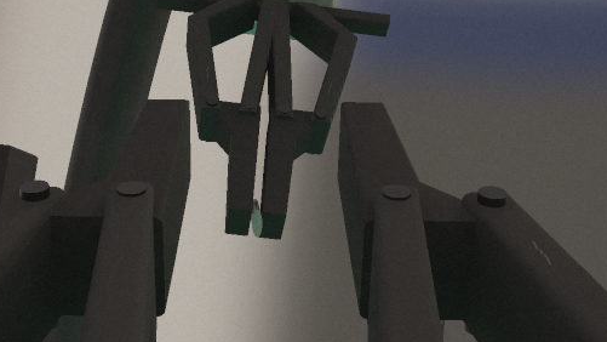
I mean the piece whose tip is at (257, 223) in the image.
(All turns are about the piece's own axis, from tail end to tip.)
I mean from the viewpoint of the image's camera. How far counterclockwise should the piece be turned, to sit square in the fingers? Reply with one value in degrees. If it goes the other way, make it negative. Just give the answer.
-7
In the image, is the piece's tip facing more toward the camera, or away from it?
toward
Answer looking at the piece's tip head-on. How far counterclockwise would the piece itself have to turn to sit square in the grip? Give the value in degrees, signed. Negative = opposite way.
-7
